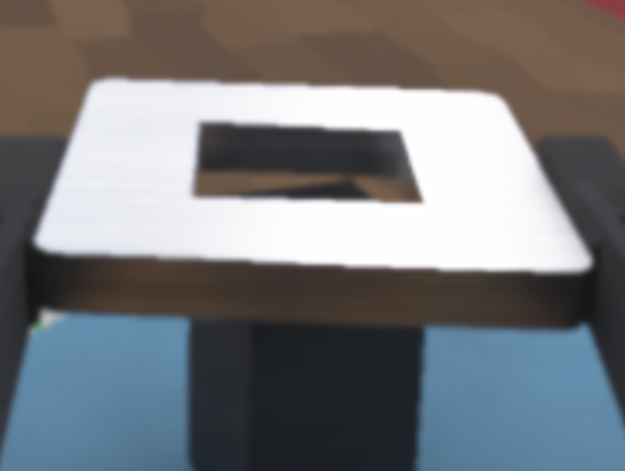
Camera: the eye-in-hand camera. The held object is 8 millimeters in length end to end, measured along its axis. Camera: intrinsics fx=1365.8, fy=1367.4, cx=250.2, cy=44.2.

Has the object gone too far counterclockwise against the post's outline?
No
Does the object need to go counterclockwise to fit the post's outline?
Yes
